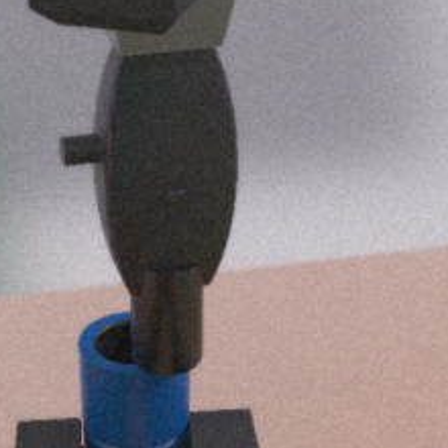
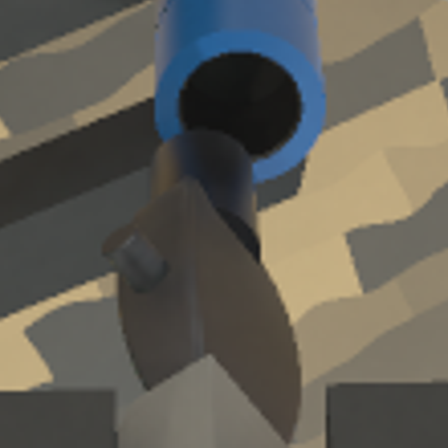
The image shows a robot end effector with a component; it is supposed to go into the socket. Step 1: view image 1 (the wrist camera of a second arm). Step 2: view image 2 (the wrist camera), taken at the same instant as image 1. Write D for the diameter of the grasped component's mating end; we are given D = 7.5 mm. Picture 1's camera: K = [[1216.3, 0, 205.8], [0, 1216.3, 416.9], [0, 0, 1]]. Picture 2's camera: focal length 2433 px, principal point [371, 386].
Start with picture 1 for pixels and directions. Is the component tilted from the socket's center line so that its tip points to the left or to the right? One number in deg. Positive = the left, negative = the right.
0
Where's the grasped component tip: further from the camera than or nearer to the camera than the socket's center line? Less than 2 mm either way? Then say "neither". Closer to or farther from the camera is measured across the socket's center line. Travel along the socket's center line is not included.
Nearer
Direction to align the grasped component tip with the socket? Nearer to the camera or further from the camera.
Further
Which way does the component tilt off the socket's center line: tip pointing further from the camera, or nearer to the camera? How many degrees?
1° nearer
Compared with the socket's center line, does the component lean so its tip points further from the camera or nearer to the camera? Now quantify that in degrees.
1° nearer
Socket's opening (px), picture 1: [134, 341]
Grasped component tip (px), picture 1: [167, 356]
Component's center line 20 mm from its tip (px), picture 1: [165, 181]
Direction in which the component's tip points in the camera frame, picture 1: [-0.01, 0.81, 0.58]
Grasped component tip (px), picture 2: [201, 173]
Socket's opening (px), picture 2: [239, 108]
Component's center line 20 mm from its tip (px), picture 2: [209, 314]
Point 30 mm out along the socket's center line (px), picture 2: [249, 329]
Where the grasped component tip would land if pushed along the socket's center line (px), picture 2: [200, 168]
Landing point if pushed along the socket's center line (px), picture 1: [167, 363]
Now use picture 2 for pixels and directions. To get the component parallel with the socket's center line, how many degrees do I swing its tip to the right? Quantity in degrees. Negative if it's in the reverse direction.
+1
